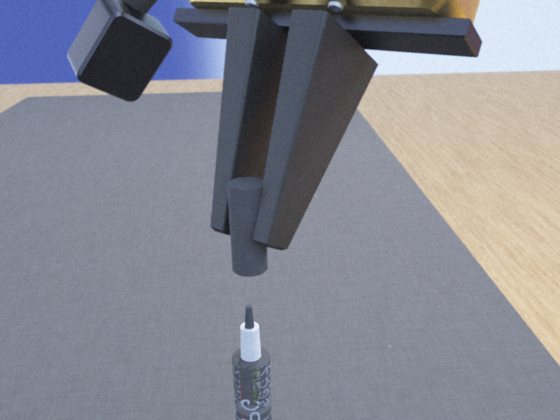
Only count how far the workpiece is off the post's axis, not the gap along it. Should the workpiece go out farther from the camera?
Yes
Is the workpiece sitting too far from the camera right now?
No
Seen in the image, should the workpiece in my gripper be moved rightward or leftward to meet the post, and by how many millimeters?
Leftward, 1.1 mm
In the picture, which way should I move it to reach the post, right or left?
left
